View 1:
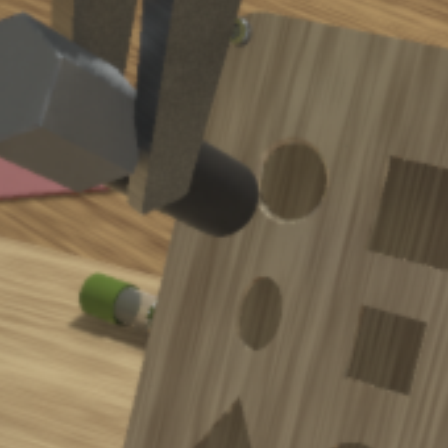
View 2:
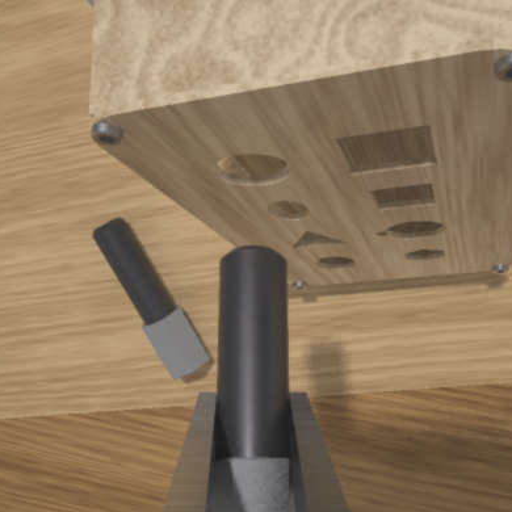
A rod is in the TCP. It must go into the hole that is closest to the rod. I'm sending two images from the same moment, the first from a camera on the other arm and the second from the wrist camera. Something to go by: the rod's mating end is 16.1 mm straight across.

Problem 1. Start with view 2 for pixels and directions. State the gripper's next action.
Tilt the rod's tail end 8° away from the viewer, pivoting on its tip. Move the rod 7 mm toward the viewer. Then push it straight in.
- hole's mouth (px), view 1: (290, 180)
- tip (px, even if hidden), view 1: (227, 200)
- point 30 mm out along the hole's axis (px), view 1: (213, 160)
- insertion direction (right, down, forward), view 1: [0.40, 0.00, 0.92]
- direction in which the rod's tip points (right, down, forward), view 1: [0.32, 0.12, 0.94]
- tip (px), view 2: (253, 256)
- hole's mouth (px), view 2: (252, 170)
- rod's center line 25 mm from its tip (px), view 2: (253, 357)
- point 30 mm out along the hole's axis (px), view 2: (253, 297)
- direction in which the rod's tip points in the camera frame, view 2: [-0.01, -0.95, 0.32]
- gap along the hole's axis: 18 mm
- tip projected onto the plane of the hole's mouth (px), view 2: (253, 183)
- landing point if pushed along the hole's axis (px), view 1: (273, 210)
